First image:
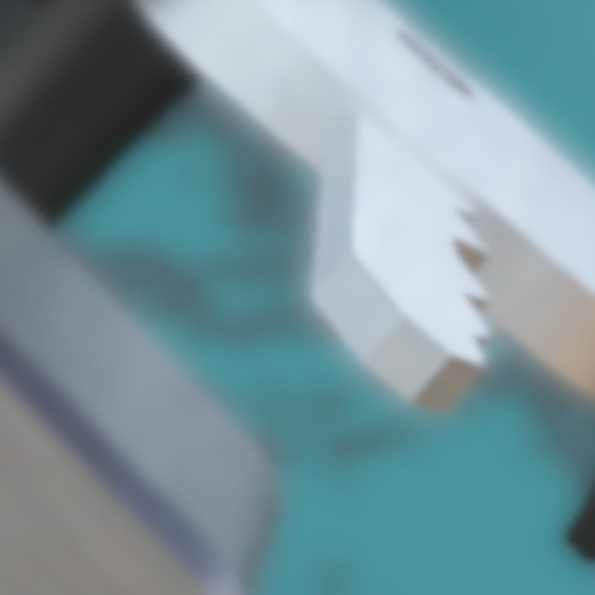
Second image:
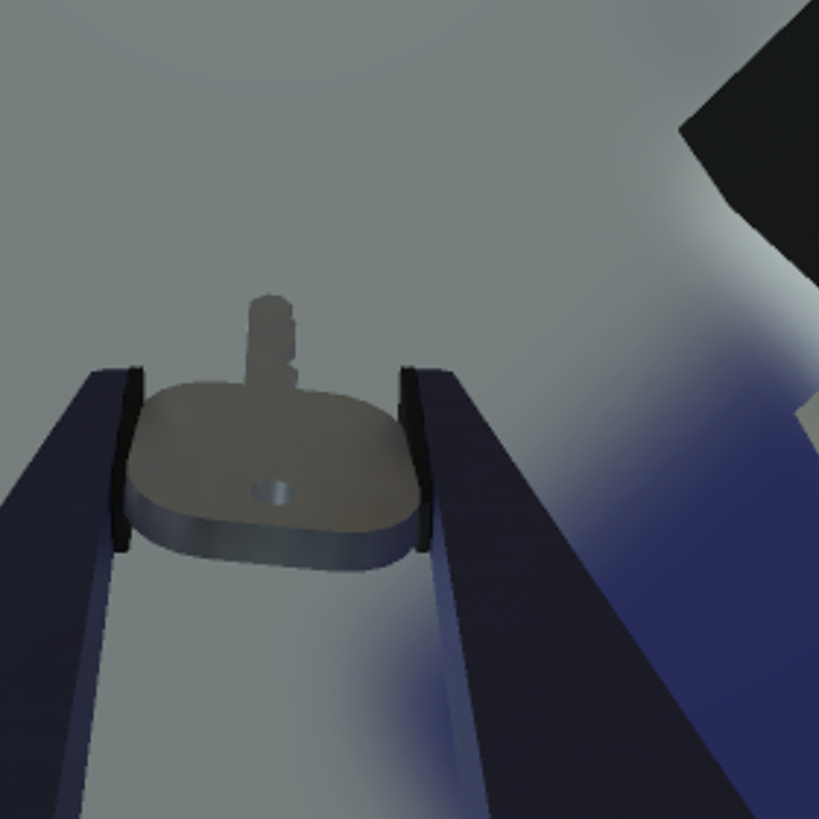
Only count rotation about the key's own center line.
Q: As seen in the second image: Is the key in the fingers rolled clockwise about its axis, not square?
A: Yes
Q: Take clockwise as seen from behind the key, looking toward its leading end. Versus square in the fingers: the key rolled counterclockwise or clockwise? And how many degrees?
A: Clockwise, 5.2 degrees
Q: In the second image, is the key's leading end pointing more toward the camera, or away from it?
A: Away
